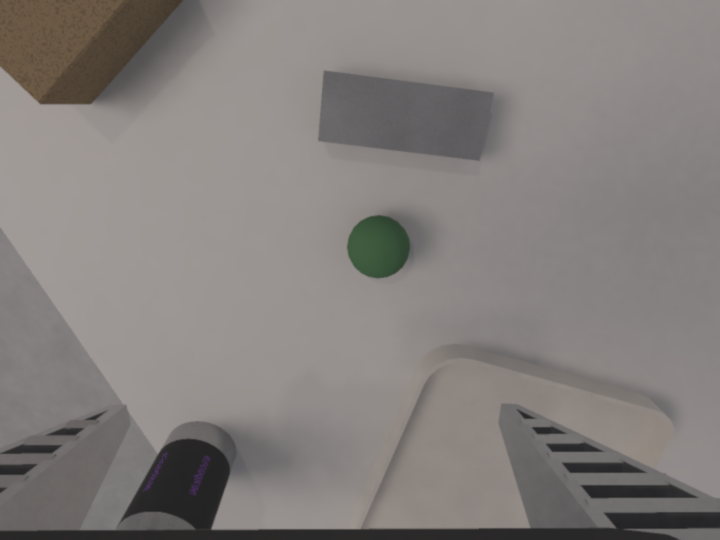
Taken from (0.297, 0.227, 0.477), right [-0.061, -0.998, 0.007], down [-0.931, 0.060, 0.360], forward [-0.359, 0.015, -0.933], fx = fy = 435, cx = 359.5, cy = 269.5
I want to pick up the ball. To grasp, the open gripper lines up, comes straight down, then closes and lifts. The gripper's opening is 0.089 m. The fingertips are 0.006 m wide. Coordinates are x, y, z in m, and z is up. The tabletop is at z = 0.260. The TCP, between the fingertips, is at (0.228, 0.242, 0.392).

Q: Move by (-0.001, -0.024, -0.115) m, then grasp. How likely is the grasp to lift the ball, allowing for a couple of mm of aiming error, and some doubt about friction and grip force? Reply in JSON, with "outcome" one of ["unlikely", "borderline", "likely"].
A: {"outcome": "likely"}
